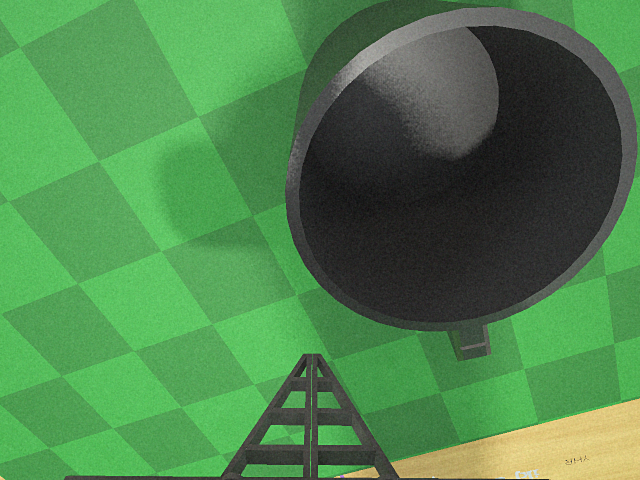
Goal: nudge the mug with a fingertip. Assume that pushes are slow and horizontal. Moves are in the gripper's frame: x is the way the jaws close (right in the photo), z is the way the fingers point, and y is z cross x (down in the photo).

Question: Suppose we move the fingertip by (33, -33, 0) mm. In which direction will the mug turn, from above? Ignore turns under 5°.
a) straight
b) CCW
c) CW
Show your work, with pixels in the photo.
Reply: The push goes from (312, 358) to (419, 280).
In the photo, it goes mostly right.
The center of mass is at (420, 154). Projected to the push's height, it's at (449, 202).
The push's line passes below the center of mass.
Pushing right, below the center of mass, turns it counterclockwise.
Answer: b

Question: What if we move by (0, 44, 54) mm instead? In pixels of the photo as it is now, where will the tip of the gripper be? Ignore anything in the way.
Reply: (312, 345)

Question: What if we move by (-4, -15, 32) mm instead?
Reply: (304, 271)

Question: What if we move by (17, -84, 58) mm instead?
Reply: (362, 75)
